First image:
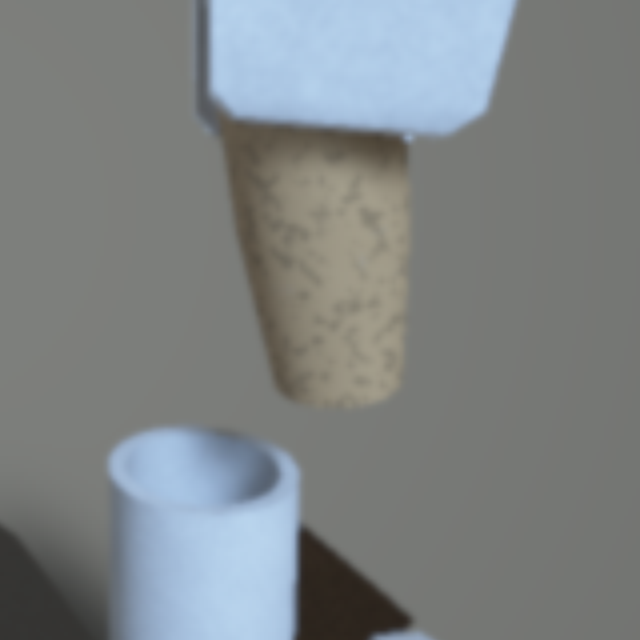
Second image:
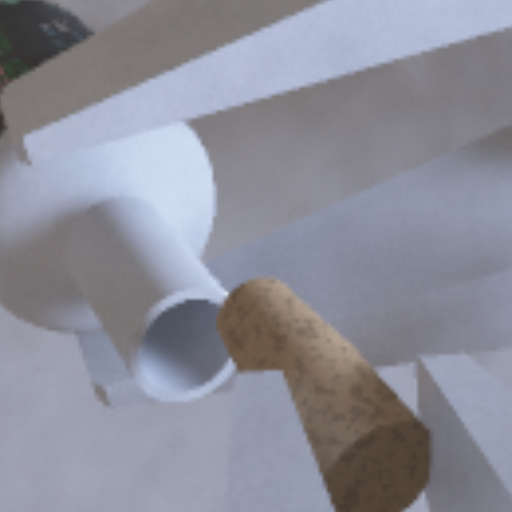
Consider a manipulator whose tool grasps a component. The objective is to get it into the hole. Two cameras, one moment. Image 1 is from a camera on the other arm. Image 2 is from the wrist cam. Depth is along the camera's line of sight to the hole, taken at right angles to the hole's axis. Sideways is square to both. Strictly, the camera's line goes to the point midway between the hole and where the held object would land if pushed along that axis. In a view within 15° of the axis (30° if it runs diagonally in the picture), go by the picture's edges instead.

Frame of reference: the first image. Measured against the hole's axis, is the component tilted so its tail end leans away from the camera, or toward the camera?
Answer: toward

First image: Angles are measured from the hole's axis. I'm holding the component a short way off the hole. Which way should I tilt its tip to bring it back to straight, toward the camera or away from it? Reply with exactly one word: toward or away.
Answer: toward

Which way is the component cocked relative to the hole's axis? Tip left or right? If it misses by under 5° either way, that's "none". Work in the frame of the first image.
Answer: right

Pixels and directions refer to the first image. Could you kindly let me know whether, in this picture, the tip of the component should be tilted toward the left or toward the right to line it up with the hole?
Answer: The tip should be tilted toward the left.

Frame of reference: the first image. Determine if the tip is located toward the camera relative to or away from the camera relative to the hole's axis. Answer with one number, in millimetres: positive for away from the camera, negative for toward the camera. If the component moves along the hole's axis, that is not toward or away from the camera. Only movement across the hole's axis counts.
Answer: -3.6
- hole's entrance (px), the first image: [202, 467]
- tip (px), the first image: [337, 379]
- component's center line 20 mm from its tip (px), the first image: [313, 147]
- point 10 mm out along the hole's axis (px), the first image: [203, 364]
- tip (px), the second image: [253, 311]
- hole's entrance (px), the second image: [188, 345]
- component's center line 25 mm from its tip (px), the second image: [368, 462]
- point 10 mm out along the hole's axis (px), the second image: [219, 390]
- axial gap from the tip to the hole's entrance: 11.0 mm
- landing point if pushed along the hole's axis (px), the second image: [216, 267]
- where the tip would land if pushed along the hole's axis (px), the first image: [331, 499]
